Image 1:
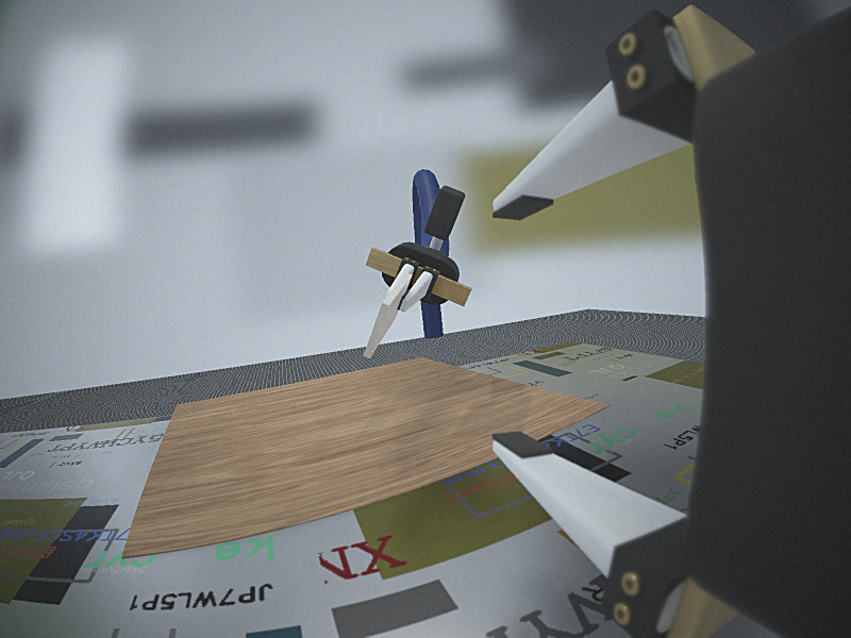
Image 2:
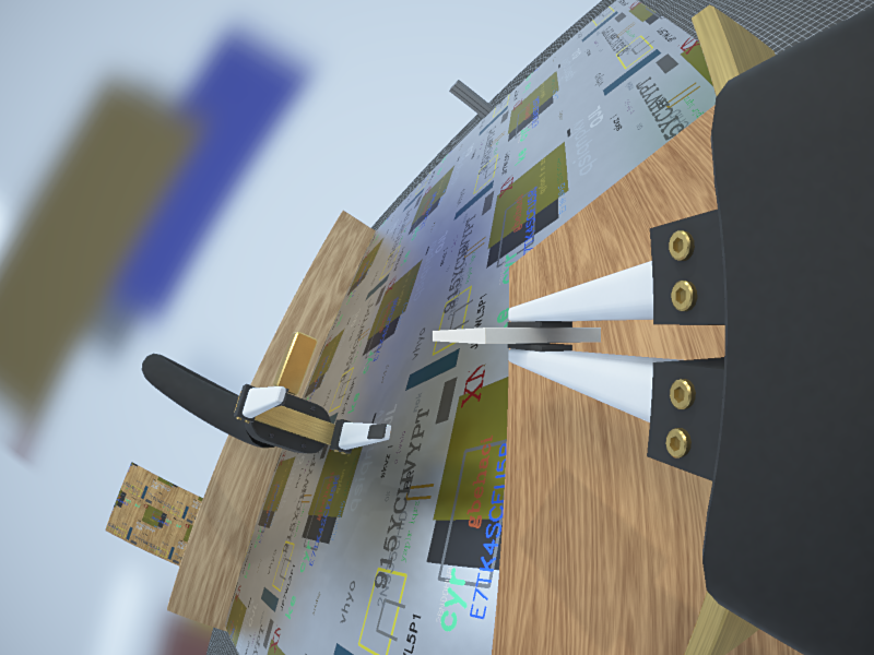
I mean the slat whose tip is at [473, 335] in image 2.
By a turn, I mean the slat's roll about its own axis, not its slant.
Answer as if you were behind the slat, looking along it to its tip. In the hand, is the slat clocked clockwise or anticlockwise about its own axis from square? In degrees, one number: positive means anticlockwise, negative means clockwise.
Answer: 0
